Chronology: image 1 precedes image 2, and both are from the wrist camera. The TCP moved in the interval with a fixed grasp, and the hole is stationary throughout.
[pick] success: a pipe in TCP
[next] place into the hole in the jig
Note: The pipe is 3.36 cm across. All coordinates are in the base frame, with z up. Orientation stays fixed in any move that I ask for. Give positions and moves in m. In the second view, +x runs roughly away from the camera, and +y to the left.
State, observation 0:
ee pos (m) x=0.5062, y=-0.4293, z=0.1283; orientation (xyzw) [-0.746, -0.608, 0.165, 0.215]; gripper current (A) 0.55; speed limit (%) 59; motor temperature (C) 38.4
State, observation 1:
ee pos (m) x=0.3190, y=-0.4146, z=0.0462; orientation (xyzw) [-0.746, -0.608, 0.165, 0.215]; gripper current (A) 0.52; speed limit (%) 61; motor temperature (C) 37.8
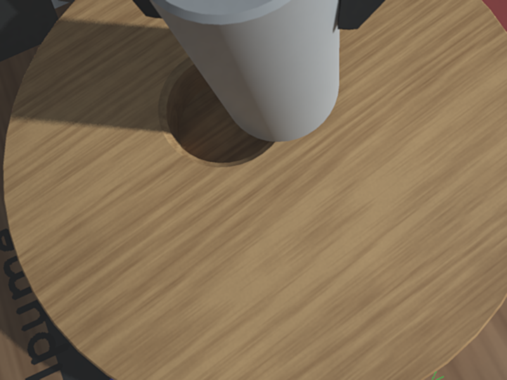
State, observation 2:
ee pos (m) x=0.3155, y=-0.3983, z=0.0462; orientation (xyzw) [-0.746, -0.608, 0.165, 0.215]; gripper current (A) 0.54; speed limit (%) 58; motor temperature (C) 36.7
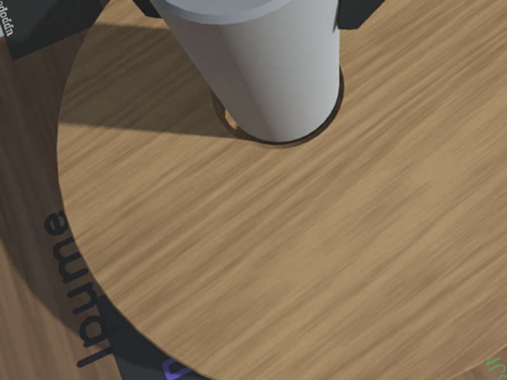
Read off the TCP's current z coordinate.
0.0462

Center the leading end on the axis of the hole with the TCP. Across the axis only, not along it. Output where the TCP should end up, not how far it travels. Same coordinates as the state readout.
x=0.3166, y=-0.3974, z=0.0462

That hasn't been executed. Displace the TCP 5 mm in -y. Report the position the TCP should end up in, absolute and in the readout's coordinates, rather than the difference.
x=0.3155, y=-0.4033, z=0.0462

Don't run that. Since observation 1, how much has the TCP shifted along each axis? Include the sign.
x=-0.0035, y=0.0163, z=0.0000
